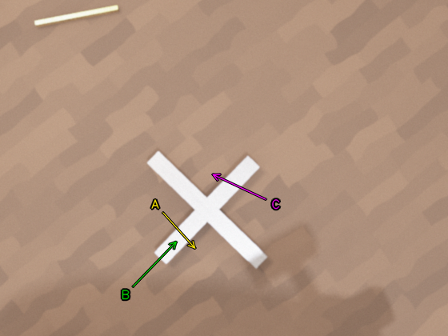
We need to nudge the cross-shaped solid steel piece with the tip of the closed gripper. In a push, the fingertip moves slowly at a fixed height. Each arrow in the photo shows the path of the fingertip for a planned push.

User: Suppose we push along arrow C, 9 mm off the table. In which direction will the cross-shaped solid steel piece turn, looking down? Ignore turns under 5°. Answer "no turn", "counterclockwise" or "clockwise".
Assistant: counterclockwise
